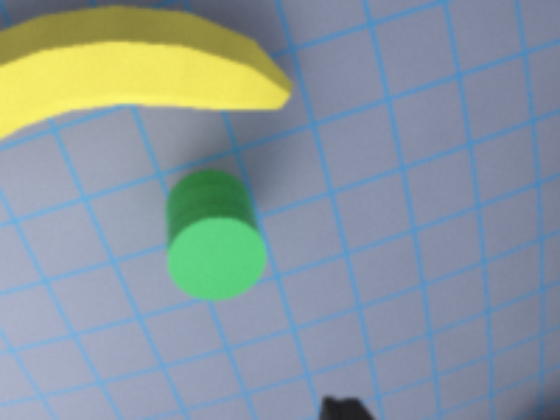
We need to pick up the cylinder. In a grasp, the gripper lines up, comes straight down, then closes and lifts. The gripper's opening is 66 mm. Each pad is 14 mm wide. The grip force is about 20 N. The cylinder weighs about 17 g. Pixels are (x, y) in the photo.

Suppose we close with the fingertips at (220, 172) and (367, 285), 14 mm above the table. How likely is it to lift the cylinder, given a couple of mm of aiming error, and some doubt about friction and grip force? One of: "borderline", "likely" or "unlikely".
unlikely
